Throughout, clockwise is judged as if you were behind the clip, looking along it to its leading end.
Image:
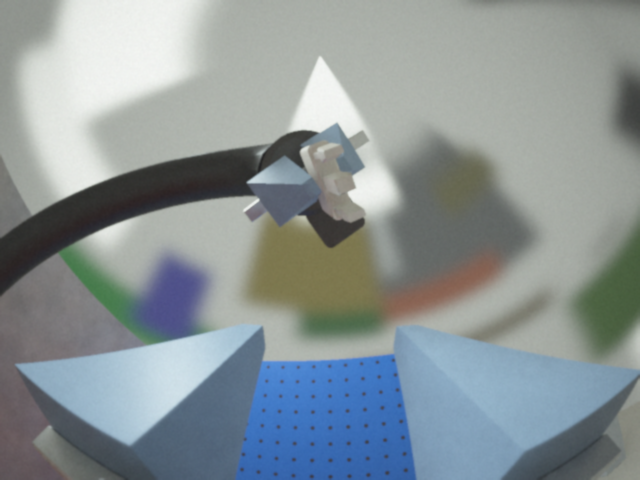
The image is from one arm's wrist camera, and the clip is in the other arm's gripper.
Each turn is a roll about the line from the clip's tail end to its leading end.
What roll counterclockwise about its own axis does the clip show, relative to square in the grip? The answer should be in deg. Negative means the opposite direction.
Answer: +12
